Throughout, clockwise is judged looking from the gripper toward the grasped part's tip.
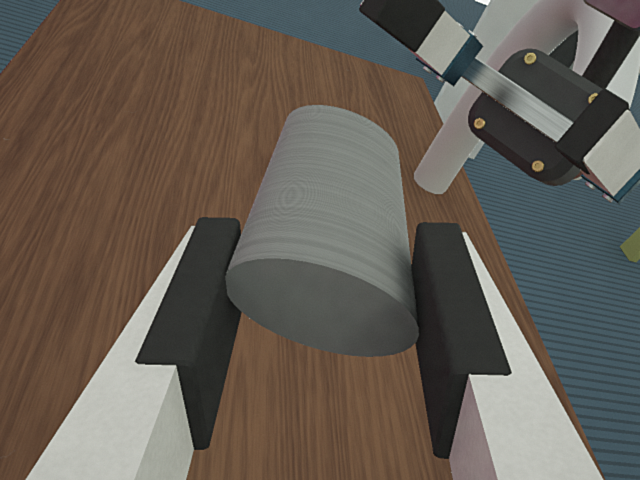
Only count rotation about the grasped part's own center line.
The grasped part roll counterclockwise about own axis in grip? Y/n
No
